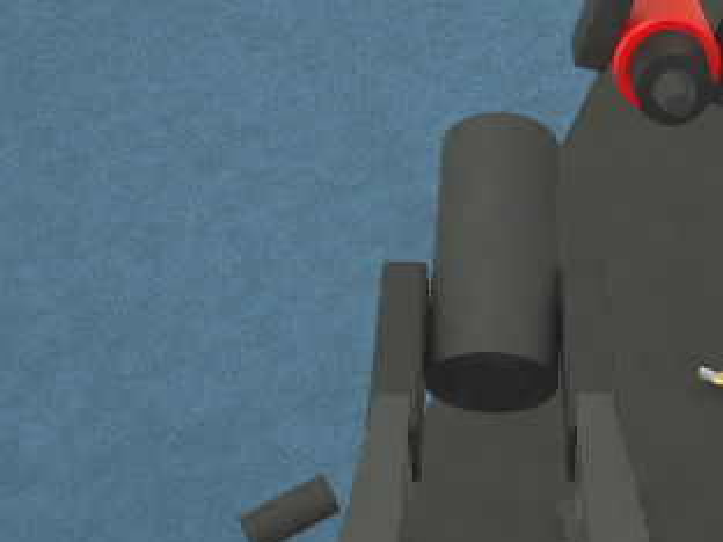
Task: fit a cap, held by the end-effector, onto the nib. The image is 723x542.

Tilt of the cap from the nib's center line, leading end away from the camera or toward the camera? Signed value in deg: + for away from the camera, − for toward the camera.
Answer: -26

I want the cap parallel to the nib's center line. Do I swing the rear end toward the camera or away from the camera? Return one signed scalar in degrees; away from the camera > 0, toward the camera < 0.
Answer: -26

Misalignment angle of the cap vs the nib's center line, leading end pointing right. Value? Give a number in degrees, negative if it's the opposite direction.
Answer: 7

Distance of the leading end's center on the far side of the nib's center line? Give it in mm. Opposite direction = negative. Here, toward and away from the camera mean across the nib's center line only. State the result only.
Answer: -7.7

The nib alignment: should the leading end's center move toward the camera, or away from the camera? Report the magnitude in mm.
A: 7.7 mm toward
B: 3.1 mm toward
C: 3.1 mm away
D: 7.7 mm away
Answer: D

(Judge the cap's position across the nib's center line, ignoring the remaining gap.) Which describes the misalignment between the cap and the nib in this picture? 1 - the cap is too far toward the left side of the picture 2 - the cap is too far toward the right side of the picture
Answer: 1
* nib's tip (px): [679, 105]
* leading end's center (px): [500, 147]
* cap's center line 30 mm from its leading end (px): [493, 325]
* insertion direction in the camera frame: [-0.01, -0.46, 0.89]
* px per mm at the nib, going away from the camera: 5.5
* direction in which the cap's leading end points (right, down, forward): [0.03, -0.81, 0.59]
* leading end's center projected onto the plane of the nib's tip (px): [499, 93]
